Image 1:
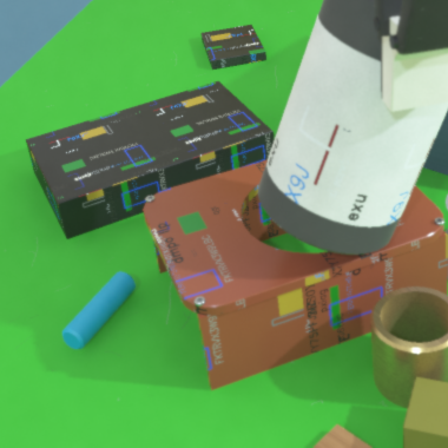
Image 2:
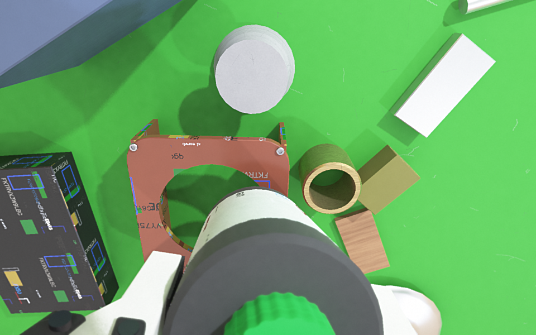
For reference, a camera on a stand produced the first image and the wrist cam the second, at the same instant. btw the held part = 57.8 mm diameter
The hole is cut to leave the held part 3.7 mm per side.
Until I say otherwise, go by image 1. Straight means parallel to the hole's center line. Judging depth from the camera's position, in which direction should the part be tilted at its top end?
Toward the camera's position

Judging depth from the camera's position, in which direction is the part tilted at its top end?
Away from the camera's position

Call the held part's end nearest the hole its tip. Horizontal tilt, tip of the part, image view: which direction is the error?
Left

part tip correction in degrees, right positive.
22

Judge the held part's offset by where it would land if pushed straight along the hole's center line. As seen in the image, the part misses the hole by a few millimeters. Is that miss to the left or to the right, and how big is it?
To the right, 4.0 mm

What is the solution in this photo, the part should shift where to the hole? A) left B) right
A

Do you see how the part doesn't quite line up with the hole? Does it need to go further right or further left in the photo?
It needs to go further left.

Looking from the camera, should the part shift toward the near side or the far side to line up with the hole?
Far side

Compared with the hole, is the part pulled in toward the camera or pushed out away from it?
Pulled in

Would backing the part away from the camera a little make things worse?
No
